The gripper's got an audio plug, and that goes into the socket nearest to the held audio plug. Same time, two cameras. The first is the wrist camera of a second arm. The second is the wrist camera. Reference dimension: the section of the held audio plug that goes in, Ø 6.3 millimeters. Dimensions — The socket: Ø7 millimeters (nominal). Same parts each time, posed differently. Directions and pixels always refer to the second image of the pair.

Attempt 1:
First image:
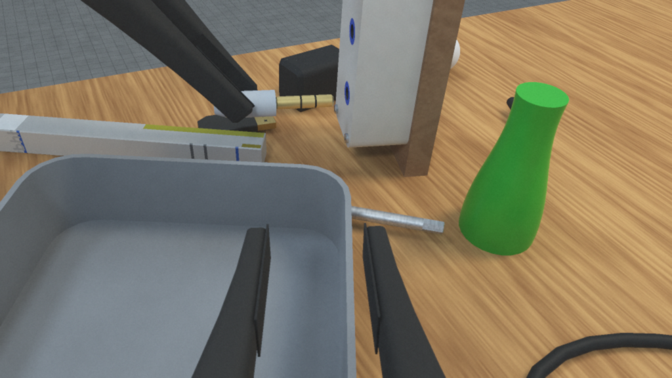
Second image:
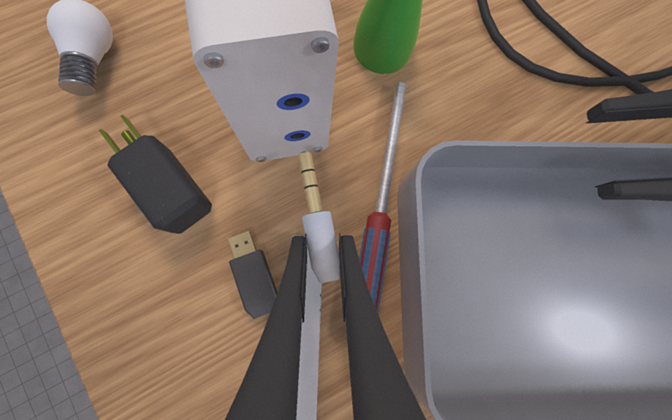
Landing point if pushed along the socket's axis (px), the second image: [301, 137]
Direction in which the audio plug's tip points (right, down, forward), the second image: [-0.20, -0.97, 0.16]

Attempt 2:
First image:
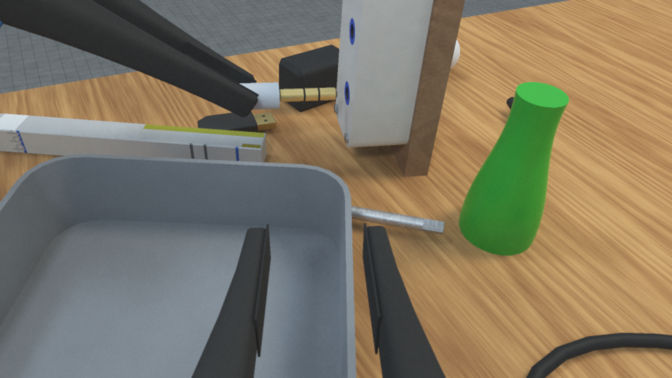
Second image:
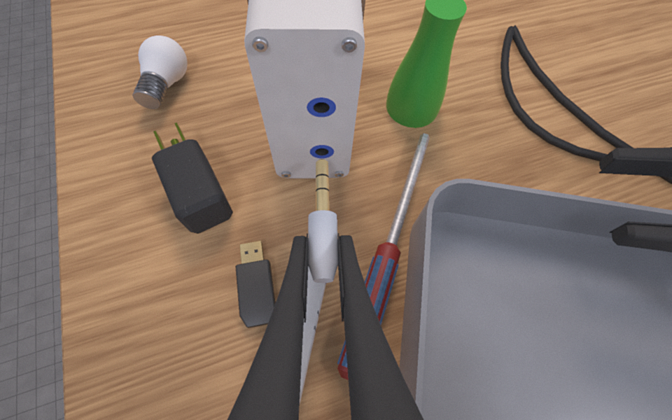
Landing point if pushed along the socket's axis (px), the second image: [321, 151]
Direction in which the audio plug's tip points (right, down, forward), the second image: [-0.03, -0.91, 0.41]

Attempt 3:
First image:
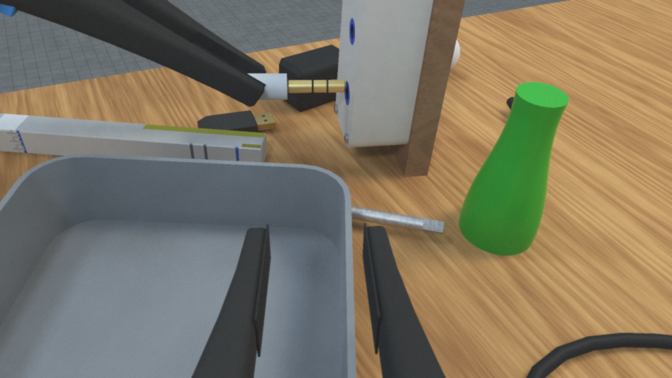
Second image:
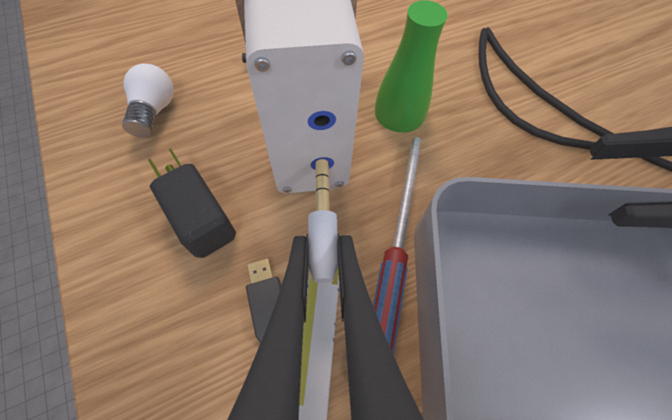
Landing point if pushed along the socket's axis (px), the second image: [321, 159]
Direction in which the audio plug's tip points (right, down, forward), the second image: [-0.03, -0.91, 0.41]
